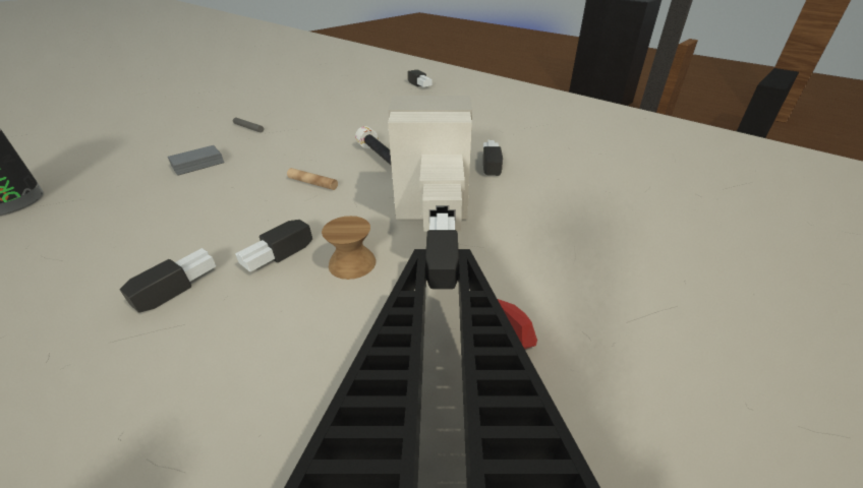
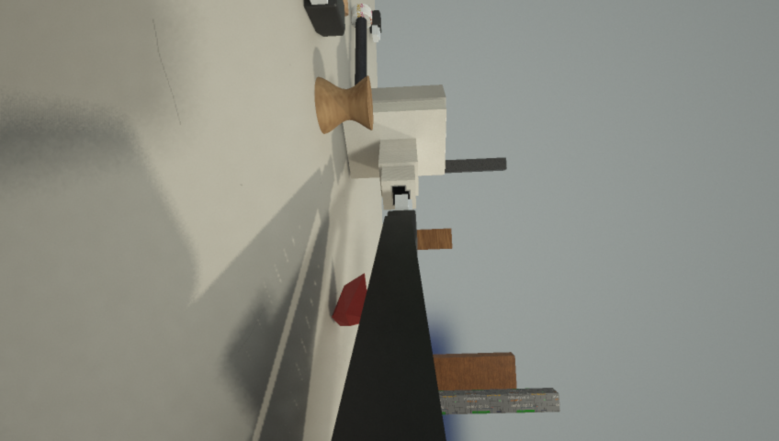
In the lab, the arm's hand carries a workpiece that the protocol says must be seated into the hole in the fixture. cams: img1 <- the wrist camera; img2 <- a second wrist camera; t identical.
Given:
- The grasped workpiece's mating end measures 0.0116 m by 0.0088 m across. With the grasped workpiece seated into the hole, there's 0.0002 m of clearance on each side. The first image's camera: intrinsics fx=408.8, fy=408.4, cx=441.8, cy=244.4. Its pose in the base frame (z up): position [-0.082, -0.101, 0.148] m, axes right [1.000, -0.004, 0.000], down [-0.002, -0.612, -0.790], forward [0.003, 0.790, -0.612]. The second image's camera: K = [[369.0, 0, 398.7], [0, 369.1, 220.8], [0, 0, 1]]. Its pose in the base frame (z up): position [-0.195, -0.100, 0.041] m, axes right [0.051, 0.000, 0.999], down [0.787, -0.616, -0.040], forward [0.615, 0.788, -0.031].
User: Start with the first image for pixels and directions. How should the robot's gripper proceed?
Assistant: Move the workpiece 1.5 mm farther from the camera. Then push it straight in.

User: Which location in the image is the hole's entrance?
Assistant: (442, 216)

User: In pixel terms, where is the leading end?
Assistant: (442, 222)

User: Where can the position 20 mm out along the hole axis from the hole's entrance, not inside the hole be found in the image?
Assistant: (442, 240)

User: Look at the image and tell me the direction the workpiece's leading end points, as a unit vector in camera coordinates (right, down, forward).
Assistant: [0.00, -0.61, 0.79]

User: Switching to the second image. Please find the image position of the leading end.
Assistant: (401, 203)

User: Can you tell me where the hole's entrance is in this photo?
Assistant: (399, 195)

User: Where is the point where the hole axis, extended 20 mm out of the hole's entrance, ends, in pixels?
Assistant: (399, 217)

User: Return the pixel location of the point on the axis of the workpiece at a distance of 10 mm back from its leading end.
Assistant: (402, 214)

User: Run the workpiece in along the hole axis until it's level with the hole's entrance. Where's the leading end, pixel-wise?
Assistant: (401, 195)

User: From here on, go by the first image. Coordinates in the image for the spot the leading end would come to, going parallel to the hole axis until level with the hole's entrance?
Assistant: (442, 213)

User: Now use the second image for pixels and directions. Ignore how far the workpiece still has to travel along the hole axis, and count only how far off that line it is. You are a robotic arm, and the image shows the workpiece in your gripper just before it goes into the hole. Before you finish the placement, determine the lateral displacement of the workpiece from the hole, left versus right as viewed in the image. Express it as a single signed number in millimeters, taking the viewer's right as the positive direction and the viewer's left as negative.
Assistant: +1.5 mm

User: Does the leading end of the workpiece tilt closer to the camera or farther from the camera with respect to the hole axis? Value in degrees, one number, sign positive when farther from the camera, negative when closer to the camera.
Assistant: 0

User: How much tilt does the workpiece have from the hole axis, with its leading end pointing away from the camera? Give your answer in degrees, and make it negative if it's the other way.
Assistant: 0
